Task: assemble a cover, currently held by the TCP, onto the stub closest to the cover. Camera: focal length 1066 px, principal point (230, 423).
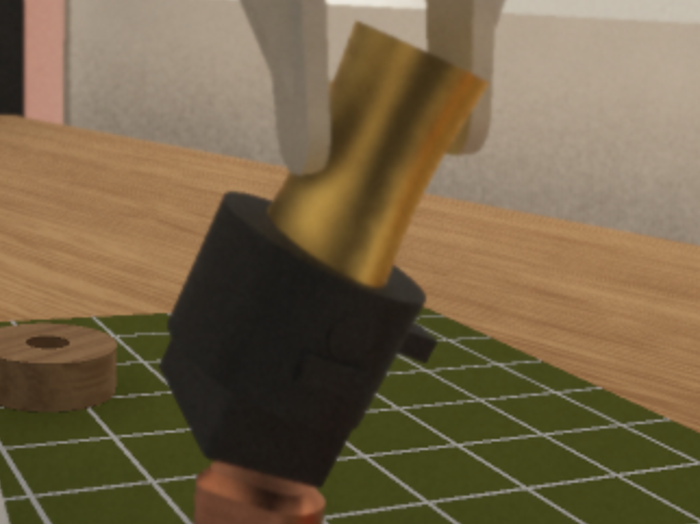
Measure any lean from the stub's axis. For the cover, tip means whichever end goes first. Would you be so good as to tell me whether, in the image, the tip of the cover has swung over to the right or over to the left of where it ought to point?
It has swung 21° over to the left.
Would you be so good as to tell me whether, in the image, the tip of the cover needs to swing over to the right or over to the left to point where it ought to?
It needs to swing 21° over to the right.
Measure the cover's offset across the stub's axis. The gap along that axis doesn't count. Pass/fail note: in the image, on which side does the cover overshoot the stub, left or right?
Left
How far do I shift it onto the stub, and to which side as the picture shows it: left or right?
3 mm to the right
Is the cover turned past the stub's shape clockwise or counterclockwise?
clockwise
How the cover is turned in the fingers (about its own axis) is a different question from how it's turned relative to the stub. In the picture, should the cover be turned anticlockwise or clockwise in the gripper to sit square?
anticlockwise
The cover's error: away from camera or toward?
Away from the camera.
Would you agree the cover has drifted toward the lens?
No
